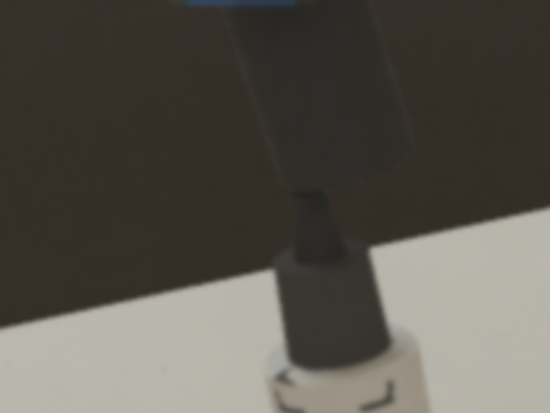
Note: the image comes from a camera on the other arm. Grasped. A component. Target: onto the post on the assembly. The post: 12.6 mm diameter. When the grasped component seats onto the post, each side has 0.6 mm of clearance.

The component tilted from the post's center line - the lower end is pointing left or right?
right
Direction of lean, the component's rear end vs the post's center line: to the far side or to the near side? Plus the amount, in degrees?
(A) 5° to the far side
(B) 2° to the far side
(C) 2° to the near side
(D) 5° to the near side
B
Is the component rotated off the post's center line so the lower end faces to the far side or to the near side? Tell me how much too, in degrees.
2° to the near side
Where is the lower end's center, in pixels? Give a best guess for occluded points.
(349, 165)
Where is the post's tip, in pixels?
(308, 191)
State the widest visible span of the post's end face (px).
33
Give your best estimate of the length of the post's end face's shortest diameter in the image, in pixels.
10
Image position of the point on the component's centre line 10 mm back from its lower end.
(320, 78)
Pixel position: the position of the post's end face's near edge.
(308, 196)
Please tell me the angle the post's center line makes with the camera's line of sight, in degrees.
73
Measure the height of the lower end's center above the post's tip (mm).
2.5
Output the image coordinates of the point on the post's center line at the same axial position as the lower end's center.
(303, 169)
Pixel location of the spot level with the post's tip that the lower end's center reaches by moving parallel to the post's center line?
(353, 187)
